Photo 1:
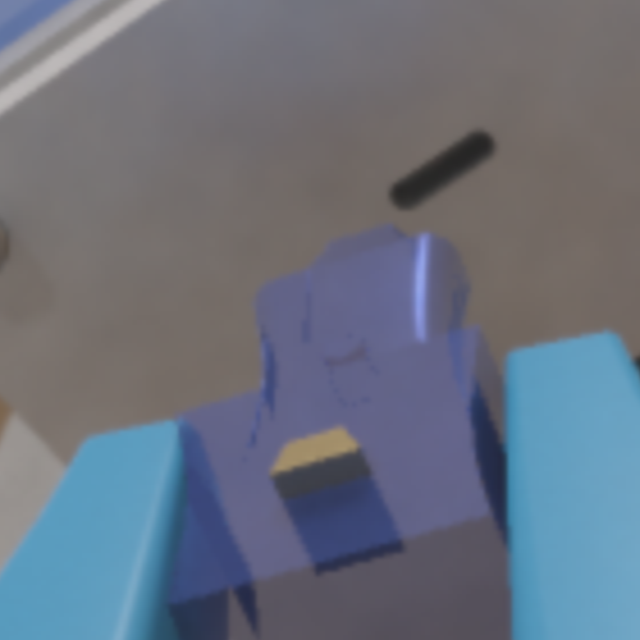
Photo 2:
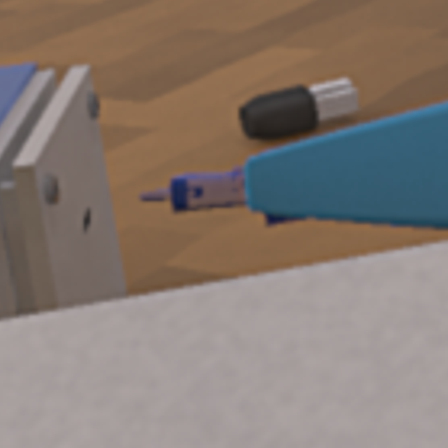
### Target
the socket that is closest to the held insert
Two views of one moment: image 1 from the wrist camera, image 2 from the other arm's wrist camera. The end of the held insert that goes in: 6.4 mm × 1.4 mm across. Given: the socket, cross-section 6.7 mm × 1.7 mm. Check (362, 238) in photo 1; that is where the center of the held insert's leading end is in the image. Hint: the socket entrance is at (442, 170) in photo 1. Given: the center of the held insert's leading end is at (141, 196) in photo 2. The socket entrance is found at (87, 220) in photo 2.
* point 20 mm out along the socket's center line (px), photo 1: (485, 338)
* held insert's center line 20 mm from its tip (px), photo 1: (362, 449)
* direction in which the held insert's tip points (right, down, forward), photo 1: [0.00, -0.58, 0.81]
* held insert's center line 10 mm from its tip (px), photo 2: (205, 191)
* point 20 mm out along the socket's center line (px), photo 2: (214, 204)
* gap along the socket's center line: 9.7 mm
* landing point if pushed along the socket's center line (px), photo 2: (79, 204)
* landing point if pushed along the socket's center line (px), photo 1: (347, 161)
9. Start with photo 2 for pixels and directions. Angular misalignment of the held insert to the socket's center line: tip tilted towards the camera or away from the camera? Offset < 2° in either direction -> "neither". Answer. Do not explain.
away
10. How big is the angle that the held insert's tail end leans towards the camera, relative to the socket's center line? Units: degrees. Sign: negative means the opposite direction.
6
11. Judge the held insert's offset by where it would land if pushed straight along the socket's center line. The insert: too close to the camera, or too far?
Too close
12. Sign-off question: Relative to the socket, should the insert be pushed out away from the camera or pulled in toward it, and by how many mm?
Out away from the camera, 5.1 mm
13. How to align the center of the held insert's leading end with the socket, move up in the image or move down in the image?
down
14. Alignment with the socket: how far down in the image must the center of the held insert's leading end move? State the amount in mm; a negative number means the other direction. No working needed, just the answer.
2.5
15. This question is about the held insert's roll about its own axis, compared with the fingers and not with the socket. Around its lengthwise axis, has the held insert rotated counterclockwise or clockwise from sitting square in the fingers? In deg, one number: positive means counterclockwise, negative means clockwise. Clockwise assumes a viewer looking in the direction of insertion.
6
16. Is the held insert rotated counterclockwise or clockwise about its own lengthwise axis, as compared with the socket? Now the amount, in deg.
15° clockwise
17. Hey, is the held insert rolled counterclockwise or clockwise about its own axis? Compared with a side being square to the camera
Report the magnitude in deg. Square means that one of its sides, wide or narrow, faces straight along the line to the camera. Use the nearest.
Unclear from this view: somewhere between 26° clockwise and 10° counterclockwise. A closer look or another angle would help.
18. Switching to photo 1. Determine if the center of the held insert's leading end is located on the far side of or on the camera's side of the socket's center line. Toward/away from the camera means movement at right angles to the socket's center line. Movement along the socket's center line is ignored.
camera's side
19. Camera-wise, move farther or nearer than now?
Farther
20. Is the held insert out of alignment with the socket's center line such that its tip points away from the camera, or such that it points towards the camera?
towards
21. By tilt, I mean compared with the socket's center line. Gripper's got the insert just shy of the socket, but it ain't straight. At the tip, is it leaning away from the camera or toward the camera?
Toward
